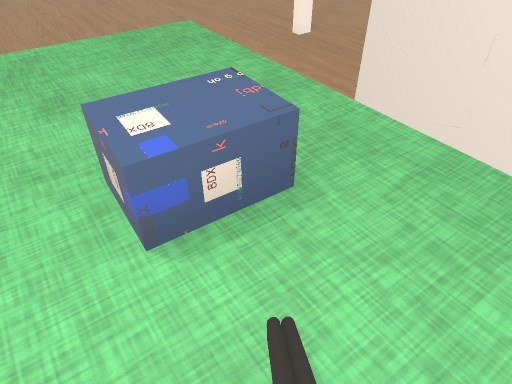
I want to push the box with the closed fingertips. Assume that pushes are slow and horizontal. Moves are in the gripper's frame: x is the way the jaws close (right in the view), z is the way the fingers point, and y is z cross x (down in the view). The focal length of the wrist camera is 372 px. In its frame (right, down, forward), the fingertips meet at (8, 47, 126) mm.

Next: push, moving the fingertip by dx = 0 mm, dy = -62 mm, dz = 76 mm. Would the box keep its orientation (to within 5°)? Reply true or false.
false

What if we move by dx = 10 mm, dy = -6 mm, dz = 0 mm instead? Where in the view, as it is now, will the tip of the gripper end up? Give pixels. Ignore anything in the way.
(309, 312)

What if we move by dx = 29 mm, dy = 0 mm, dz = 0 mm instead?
(367, 328)
